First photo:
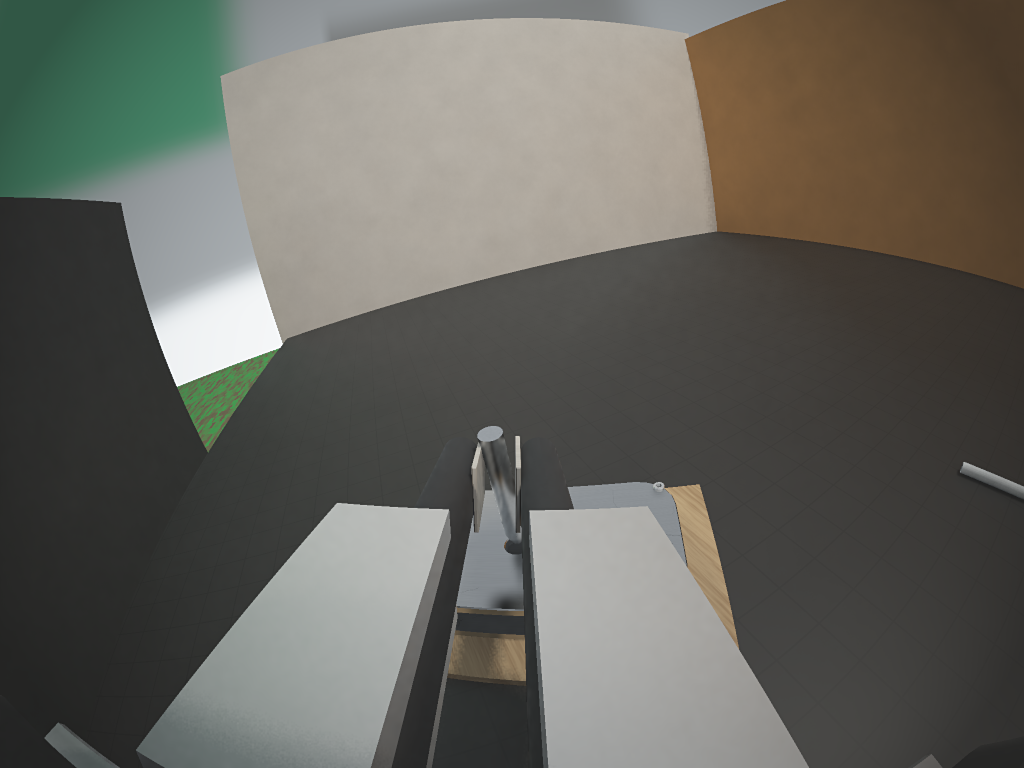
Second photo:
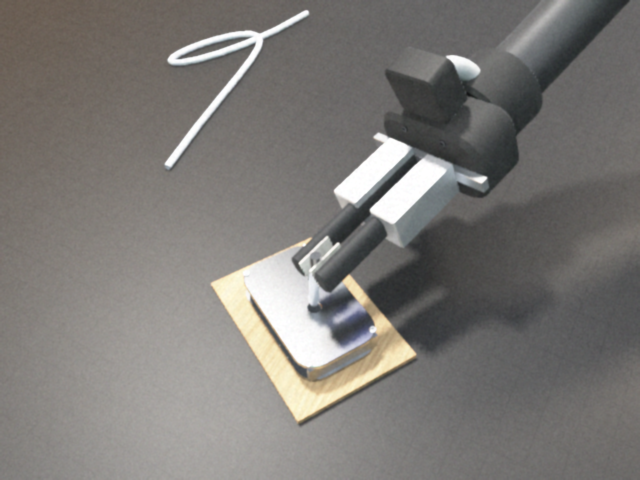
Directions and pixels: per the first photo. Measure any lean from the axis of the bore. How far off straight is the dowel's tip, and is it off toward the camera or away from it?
5°, away from the camera
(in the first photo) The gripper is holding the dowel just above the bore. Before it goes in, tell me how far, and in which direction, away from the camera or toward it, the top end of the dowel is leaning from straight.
5 degrees, toward the camera
